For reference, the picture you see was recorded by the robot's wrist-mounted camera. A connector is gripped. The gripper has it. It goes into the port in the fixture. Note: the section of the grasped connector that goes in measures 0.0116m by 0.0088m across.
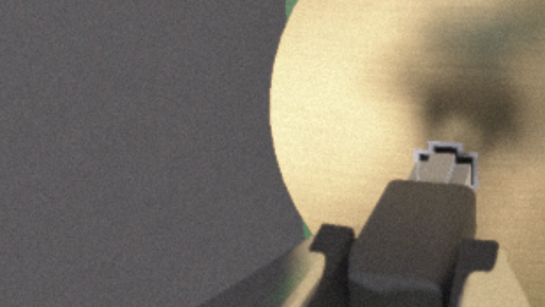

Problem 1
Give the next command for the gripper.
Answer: It's lined up and straight, so push it straight in.
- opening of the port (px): (446,169)
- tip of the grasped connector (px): (444,175)
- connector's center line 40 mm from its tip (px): (403,282)
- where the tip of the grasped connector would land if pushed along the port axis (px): (446,169)
